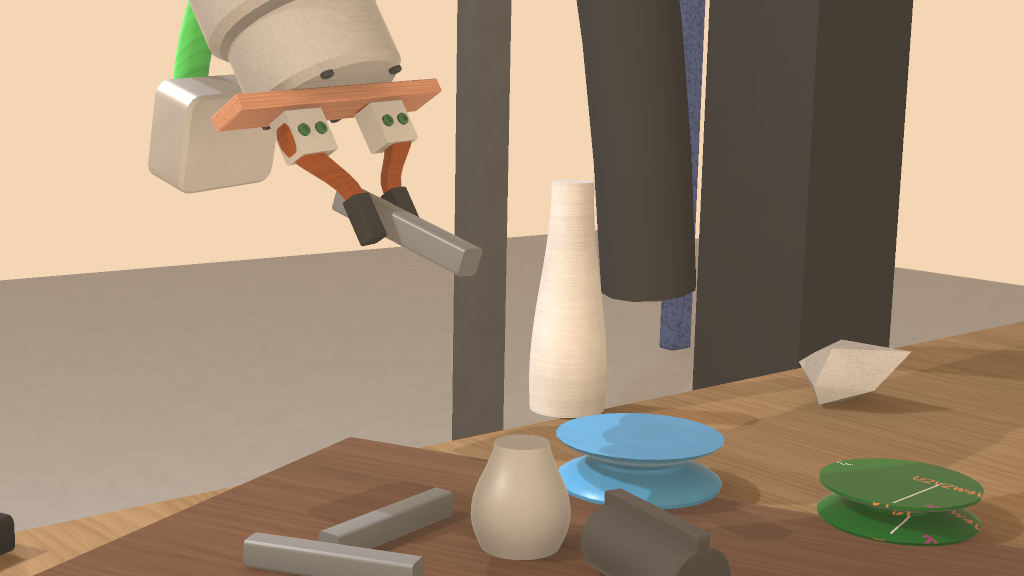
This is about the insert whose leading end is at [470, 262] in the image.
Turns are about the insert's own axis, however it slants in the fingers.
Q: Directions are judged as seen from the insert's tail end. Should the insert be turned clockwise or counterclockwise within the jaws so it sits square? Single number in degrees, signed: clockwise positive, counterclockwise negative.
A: 8.2
